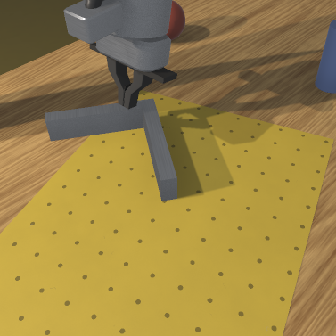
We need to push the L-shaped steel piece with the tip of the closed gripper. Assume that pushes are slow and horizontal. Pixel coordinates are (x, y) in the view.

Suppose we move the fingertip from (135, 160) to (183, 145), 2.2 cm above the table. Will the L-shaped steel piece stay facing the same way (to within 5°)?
No
